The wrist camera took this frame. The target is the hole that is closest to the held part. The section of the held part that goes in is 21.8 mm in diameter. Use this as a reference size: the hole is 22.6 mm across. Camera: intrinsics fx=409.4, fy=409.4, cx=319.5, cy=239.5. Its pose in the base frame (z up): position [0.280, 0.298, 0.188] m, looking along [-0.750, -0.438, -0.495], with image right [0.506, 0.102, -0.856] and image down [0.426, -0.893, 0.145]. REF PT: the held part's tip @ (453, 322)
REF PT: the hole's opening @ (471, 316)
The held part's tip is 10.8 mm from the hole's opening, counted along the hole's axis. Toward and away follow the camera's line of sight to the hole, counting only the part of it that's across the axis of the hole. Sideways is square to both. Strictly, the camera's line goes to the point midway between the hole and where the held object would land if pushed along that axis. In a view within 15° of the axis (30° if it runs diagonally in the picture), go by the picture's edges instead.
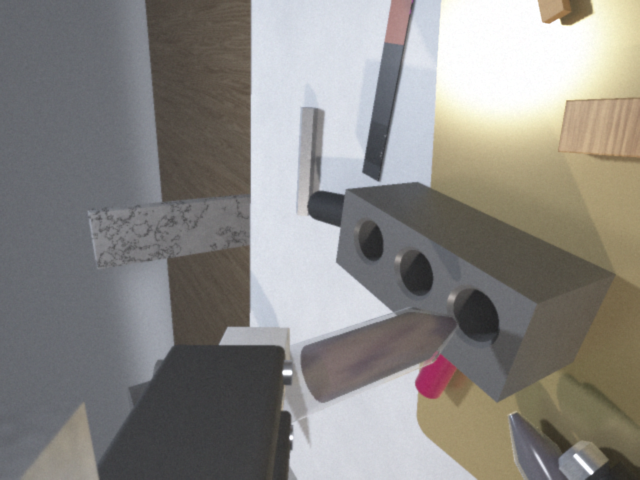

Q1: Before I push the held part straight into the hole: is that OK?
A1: Yes. It's lined up and straight, so guide it straight in.
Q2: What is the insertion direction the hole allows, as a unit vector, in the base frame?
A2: [0.00, 0.00, -1.00]
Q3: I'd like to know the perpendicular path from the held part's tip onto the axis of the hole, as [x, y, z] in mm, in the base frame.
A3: [0.1, -0.1, 0.0]
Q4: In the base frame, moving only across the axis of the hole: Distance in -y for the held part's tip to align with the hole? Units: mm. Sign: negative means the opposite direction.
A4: 0.1
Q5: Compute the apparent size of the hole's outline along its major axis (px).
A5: 57 px
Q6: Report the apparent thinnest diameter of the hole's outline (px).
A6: 41 px
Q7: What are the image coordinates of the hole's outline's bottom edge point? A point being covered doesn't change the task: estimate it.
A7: (483, 342)
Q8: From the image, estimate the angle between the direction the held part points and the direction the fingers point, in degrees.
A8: 58 deg
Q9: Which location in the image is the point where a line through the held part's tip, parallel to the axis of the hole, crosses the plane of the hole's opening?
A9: (471, 315)
